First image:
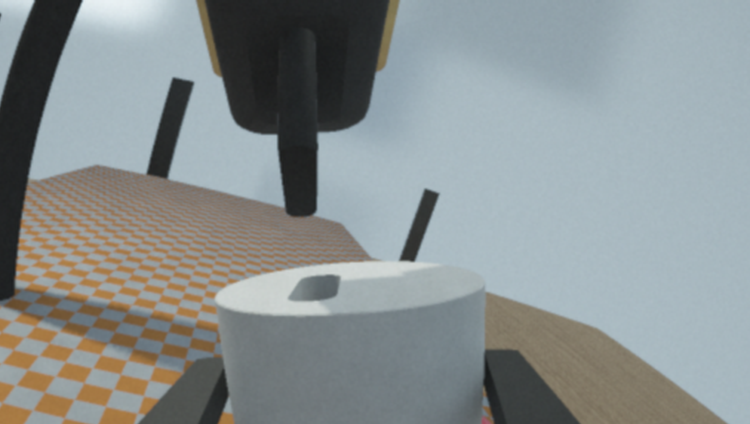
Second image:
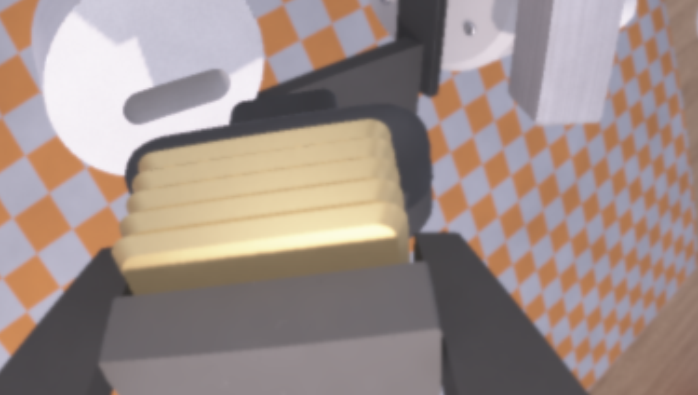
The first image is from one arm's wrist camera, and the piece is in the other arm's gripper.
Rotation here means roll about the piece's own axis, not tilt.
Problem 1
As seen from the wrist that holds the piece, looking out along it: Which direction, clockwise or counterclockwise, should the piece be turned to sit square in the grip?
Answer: clockwise
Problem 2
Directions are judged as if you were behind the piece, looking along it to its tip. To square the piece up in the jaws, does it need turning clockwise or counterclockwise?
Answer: clockwise
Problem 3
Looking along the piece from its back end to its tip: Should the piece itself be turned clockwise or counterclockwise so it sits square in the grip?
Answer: clockwise
